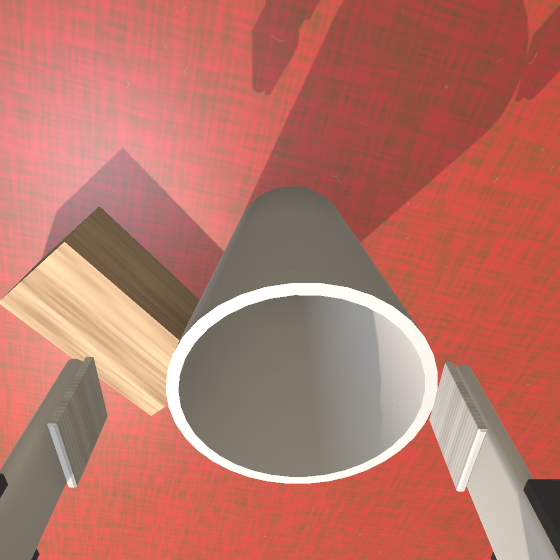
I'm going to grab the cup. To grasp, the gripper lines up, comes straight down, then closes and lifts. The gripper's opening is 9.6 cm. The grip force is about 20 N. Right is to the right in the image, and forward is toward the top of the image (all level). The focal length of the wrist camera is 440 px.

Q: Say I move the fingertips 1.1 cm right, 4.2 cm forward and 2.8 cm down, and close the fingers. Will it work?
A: No

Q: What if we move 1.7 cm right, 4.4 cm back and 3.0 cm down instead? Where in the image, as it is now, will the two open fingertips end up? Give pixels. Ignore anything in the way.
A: (193, 415) and (435, 418)

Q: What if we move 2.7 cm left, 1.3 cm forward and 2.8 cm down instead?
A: (38, 295) and (333, 300)

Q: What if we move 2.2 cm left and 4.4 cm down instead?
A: (82, 303) and (341, 307)

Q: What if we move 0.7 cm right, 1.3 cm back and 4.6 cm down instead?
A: (168, 327) and (412, 331)

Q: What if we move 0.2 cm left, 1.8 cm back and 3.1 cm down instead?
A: (134, 364) and (396, 368)

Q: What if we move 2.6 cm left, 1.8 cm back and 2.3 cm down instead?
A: (61, 378) and (334, 382)

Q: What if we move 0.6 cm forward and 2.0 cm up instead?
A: (67, 426) and (466, 431)

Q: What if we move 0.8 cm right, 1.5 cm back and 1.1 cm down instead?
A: (148, 397) and (443, 401)
